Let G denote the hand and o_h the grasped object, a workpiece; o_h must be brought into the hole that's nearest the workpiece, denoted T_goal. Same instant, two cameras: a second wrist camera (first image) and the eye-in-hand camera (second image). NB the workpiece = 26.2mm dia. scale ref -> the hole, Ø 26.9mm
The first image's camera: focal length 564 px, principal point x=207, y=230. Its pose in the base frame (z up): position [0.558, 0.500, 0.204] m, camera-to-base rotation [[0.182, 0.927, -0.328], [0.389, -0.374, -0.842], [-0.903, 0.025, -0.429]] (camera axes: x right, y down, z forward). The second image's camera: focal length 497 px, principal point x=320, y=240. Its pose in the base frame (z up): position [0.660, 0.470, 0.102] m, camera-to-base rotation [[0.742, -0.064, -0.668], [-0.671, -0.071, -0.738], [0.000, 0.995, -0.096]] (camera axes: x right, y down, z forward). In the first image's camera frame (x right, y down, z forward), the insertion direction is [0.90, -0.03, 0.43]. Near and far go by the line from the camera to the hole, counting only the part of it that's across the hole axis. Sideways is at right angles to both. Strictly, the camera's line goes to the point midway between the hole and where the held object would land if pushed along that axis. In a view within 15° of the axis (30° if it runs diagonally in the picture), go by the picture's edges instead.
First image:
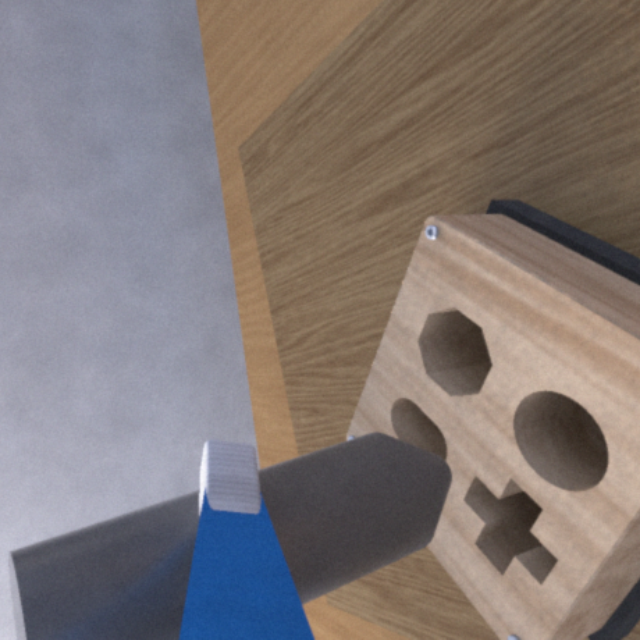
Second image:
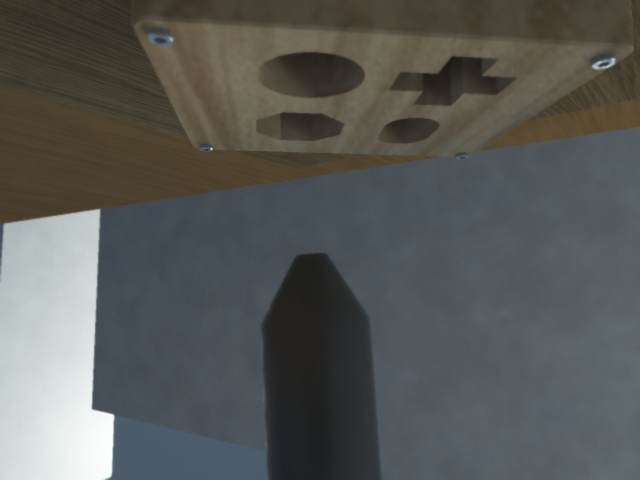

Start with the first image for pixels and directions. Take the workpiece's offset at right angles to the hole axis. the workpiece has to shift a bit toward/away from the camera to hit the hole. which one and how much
toward, 0.7 mm
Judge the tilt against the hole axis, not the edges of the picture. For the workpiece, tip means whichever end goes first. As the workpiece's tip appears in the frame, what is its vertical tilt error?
Tip tilted up
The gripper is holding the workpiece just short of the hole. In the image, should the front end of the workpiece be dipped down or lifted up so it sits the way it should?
down
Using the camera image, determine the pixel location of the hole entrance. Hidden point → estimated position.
x=557, y=439
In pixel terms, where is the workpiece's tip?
x=439, y=470
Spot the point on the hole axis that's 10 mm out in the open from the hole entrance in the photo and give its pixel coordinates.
x=534, y=446
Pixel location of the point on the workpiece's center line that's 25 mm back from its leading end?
x=361, y=501
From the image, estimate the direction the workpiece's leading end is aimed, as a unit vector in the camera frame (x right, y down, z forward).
[0.89, -0.10, 0.44]
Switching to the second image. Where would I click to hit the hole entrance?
x=311, y=77
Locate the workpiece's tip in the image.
x=311, y=255
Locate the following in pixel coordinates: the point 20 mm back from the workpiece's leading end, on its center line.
x=316, y=338
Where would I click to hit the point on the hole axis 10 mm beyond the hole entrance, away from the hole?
x=310, y=116
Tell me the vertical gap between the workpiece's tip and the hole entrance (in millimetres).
44.3
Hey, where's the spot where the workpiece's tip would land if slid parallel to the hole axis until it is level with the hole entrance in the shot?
x=311, y=79
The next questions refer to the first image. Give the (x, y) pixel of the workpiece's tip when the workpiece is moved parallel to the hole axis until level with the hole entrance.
x=553, y=437
